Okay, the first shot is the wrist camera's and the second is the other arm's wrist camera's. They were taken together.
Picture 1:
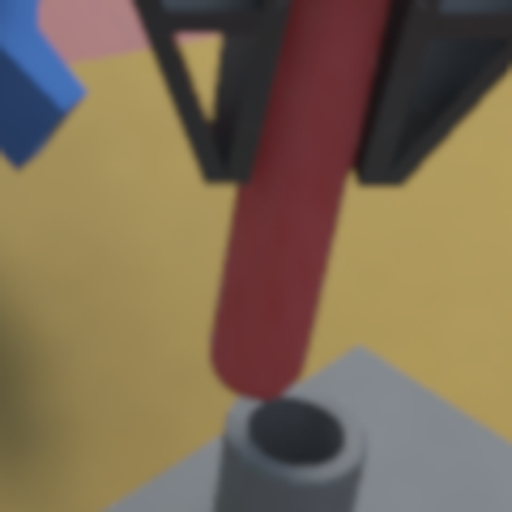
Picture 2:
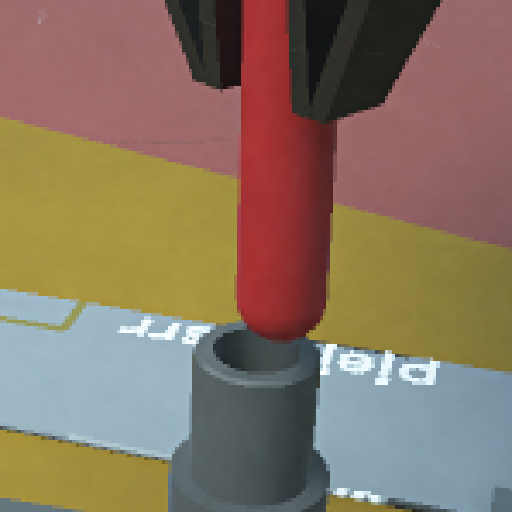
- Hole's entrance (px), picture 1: (296, 431)
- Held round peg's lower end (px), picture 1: (250, 386)
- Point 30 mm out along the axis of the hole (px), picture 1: (343, 162)
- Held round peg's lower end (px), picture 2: (279, 336)
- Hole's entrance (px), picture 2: (257, 350)
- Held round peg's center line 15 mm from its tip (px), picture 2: (285, 192)
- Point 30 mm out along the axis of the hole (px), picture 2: (276, 64)
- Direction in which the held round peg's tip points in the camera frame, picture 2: [0.03, 0.90, 0.43]
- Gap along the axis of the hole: 4.2 mm
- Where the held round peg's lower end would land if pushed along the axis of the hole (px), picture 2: (277, 372)
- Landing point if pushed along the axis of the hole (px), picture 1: (245, 419)

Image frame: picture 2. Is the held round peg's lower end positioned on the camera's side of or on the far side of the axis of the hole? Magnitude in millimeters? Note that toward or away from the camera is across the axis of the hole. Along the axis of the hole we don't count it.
4.1 mm to the camera's side

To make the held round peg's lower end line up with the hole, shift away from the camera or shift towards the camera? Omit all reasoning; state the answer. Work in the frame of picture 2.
Away
